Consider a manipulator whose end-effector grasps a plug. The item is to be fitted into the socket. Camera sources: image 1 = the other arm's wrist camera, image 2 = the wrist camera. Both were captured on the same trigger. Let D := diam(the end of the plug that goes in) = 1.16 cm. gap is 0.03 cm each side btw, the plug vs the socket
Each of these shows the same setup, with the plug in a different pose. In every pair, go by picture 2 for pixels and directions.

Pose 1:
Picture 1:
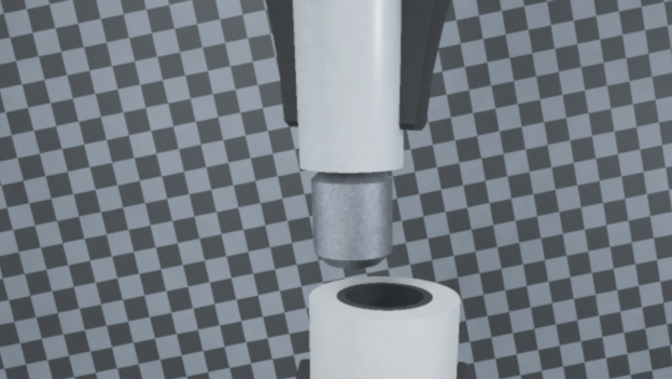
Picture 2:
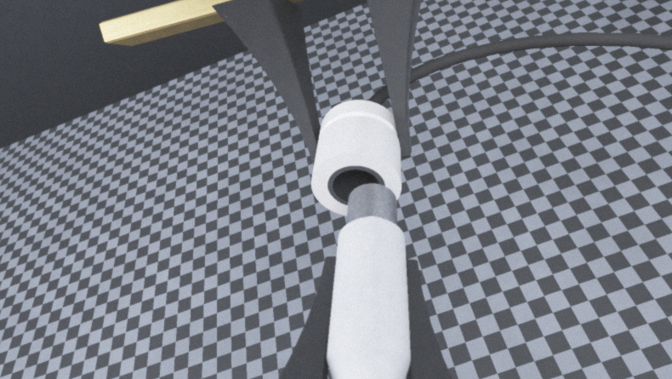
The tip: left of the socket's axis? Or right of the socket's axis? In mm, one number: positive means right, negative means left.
4.2

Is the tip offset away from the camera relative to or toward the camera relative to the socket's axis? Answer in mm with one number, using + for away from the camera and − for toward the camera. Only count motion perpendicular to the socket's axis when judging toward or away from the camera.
-2.6

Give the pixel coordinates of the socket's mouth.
(356, 186)

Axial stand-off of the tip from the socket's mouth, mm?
5.6 mm

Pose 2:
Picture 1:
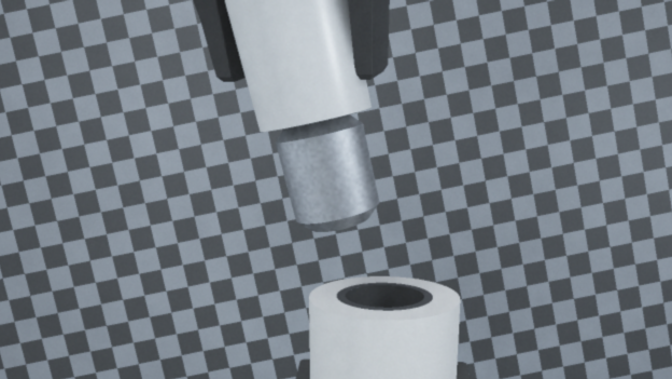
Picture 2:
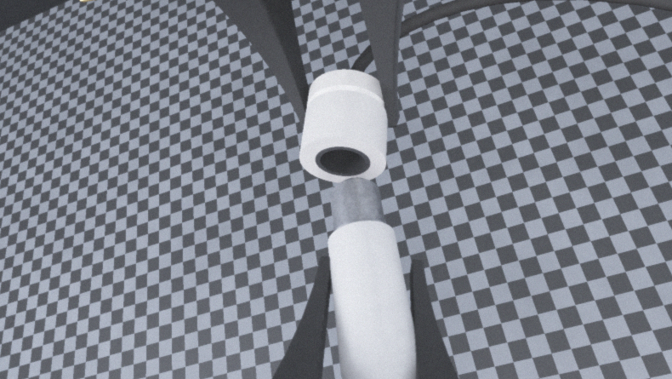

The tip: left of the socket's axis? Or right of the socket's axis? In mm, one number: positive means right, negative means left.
3.3

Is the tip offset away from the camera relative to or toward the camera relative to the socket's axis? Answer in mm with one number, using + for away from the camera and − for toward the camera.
-8.8

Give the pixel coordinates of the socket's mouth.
(342, 162)

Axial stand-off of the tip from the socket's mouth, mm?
12.4 mm

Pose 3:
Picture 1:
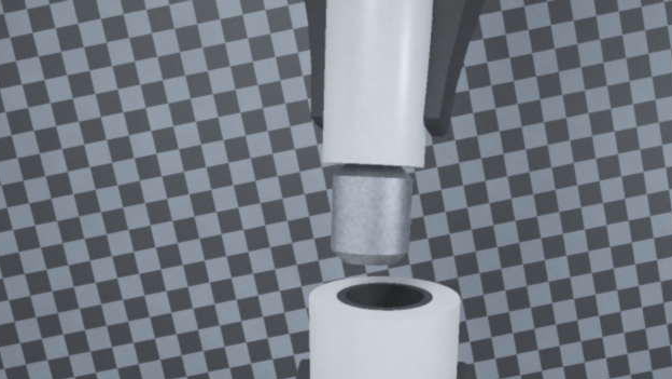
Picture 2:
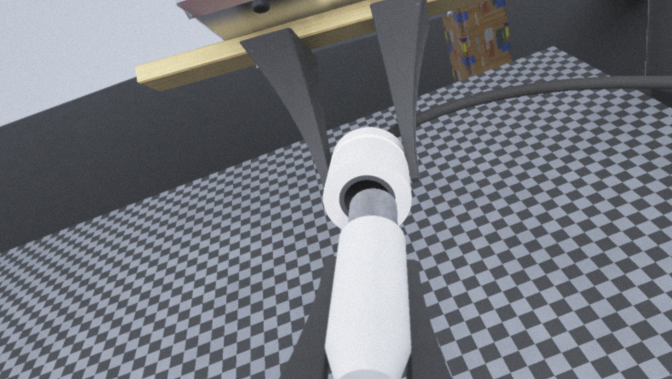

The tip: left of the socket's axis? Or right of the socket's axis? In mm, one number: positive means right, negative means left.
1.7

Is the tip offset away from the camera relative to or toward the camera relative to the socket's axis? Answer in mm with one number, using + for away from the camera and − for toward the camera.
-2.5

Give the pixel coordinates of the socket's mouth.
(367, 200)

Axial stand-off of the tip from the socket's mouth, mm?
5.8 mm

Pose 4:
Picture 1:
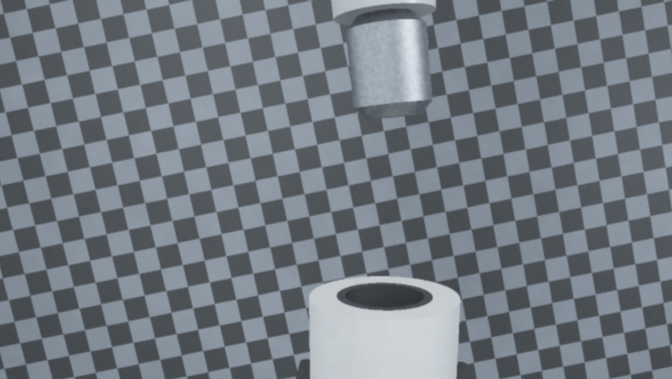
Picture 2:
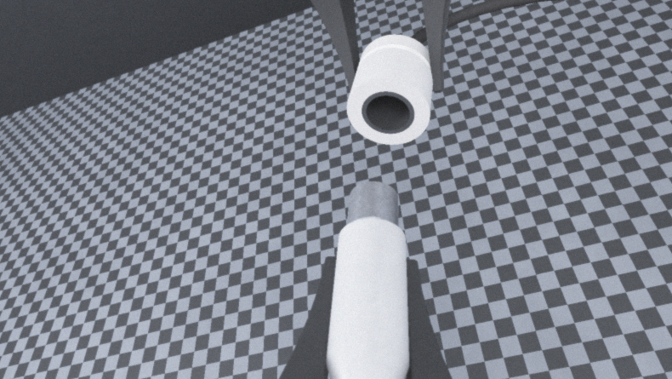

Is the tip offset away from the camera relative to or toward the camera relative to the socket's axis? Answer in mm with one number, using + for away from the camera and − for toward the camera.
3.3

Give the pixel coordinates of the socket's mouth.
(387, 113)

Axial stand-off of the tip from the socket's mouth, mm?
26.6 mm

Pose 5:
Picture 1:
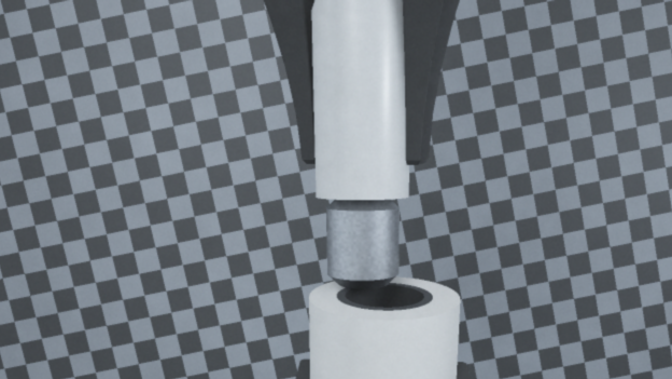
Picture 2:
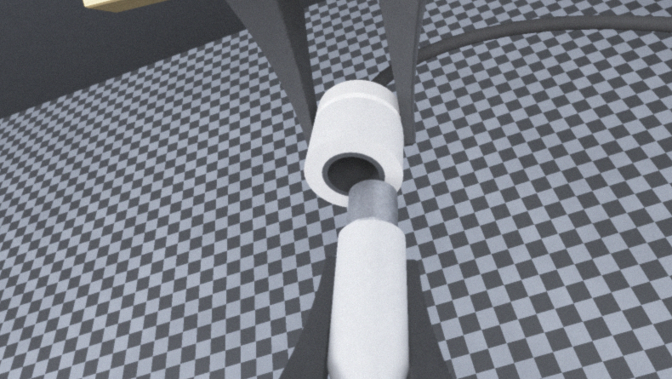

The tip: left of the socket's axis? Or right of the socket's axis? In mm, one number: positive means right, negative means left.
5.0

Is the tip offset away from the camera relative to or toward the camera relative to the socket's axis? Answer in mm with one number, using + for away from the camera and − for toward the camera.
3.9

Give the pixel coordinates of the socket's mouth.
(353, 175)

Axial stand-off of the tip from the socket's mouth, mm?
0.4 mm
